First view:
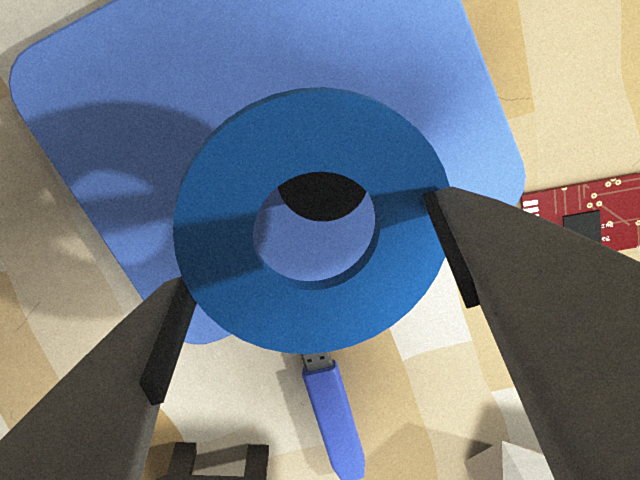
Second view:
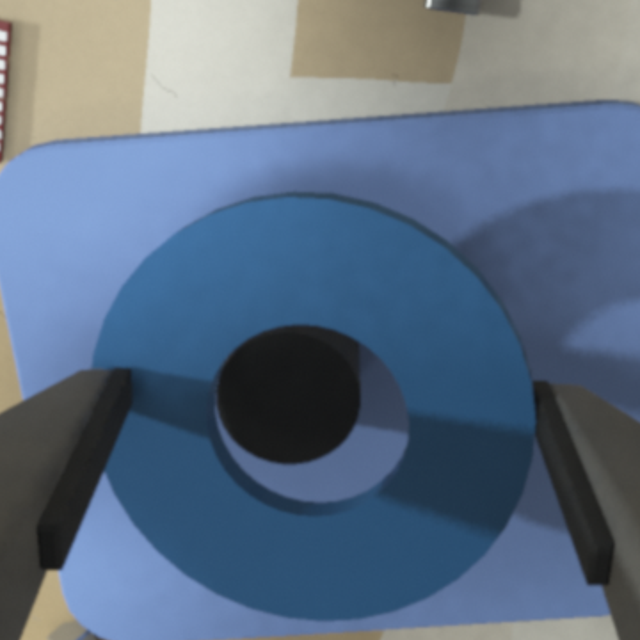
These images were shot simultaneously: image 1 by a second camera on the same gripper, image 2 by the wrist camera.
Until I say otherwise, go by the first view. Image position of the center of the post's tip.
[322, 178]
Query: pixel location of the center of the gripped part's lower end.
[314, 225]
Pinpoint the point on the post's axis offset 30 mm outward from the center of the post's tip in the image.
[323, 230]
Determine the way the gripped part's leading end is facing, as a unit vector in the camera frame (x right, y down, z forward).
[-0.17, -0.40, 0.90]
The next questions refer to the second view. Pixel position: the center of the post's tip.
[288, 400]
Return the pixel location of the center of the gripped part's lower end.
[312, 411]
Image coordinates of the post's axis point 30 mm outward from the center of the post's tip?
[276, 504]
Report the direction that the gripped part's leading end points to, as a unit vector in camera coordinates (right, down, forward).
[0.15, -0.33, 0.93]
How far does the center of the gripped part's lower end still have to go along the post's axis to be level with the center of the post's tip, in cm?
1.36 cm
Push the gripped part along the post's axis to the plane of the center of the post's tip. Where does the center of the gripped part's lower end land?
[315, 370]
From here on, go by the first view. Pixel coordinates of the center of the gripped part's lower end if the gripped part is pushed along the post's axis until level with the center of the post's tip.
[314, 202]
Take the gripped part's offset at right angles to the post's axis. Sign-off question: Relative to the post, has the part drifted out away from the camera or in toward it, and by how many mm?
Out away from the camera, 5.7 mm
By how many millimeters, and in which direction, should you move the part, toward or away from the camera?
5.7 mm toward the camera
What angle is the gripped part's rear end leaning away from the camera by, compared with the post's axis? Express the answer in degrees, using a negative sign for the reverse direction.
0
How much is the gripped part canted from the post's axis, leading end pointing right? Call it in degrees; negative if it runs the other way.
-9
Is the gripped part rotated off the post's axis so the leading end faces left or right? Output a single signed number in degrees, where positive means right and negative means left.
-9
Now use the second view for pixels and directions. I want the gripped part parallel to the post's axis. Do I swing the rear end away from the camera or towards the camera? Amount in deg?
Away, 3°
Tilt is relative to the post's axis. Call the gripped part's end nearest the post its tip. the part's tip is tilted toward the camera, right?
no
